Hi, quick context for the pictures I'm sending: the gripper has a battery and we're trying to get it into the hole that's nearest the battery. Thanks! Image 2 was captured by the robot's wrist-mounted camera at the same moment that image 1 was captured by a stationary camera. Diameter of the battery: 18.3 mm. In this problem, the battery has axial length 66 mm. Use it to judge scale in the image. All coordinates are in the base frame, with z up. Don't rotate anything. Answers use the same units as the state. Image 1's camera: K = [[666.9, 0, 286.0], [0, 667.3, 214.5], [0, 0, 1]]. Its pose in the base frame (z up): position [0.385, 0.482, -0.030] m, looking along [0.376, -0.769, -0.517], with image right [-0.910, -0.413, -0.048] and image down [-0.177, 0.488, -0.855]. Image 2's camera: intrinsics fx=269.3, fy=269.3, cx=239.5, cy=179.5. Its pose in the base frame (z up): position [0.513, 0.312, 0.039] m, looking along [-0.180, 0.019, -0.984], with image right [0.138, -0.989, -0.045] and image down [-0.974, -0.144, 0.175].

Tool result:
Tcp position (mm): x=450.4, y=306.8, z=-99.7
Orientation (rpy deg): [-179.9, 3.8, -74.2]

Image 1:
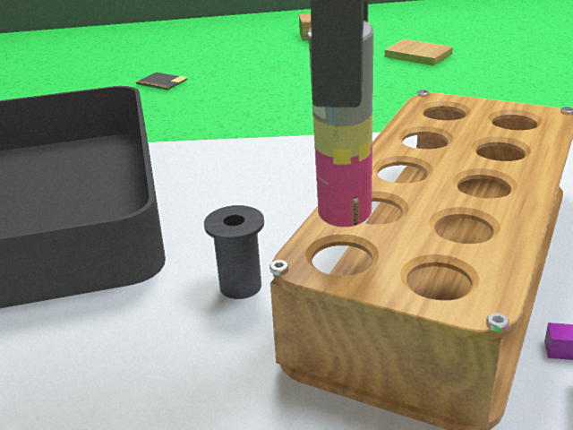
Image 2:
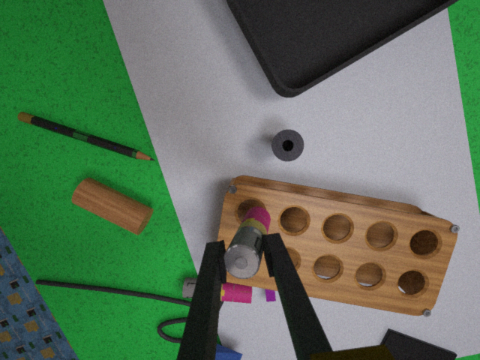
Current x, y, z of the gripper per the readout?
x=450.4, y=306.8, z=-99.7
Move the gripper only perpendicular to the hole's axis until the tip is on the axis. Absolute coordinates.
x=449.4, y=312.1, z=-99.7
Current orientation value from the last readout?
[-179.9, 3.8, -74.2]
